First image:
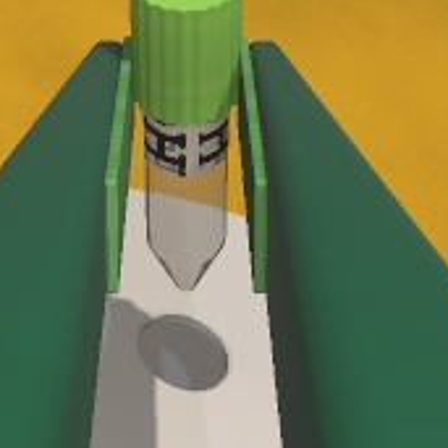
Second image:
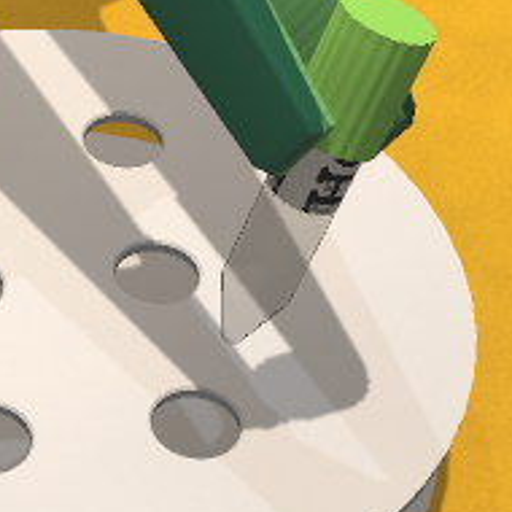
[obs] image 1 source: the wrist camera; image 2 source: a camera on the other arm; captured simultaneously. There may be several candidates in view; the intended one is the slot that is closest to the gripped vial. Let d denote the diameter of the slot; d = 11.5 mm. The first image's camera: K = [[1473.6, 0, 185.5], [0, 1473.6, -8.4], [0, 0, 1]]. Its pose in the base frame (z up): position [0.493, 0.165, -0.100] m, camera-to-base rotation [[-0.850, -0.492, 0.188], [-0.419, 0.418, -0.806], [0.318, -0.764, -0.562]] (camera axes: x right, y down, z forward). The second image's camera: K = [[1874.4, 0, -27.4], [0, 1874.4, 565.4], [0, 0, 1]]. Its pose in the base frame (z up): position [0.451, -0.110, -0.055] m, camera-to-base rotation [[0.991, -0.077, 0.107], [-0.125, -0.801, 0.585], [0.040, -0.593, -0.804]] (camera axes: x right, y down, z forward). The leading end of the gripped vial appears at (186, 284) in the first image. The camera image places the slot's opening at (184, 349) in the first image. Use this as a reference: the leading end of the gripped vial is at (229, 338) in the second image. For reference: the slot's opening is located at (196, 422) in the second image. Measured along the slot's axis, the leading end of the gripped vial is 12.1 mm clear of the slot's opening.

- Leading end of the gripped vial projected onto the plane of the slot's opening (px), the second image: (215, 404)
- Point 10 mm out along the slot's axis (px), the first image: (211, 296)
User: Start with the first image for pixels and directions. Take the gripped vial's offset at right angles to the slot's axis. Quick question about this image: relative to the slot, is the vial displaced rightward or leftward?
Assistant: It's displaced leftward.
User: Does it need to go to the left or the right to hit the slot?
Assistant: right
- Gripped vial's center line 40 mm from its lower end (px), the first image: (186, 9)
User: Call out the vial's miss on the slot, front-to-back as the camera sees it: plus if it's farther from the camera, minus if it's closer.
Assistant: -2.3 mm
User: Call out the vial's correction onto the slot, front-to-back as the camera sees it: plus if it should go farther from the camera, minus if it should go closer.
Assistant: +2.3 mm
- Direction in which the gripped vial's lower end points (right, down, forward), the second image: [-0.30, 0.70, 0.65]
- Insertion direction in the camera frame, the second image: [-0.04, 0.59, 0.80]
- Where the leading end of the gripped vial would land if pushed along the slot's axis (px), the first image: (154, 350)
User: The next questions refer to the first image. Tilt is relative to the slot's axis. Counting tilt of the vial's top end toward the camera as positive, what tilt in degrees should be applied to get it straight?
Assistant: -7.0°
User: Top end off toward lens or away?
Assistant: toward
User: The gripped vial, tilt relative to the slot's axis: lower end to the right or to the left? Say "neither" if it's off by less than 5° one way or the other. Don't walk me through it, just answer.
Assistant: Right
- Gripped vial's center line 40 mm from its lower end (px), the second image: (372, 49)
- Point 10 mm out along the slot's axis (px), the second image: (207, 368)
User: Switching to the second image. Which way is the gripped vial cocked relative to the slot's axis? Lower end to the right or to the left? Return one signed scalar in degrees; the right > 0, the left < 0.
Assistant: -12.2
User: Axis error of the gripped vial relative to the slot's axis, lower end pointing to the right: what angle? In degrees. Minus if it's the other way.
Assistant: -12.2
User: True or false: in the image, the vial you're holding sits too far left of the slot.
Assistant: False
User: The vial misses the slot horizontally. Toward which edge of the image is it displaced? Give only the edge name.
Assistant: right
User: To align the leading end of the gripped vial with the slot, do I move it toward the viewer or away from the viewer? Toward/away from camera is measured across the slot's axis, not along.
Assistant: Toward
